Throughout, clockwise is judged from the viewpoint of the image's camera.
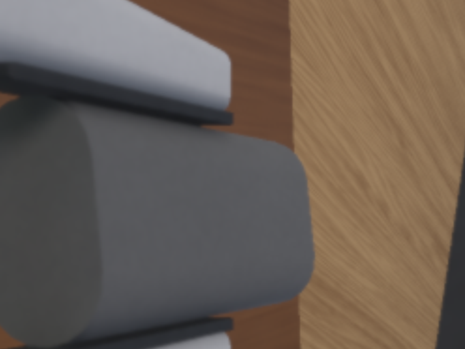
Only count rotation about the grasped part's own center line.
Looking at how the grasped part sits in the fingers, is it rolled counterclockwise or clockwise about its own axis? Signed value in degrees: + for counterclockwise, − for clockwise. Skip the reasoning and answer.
6.5
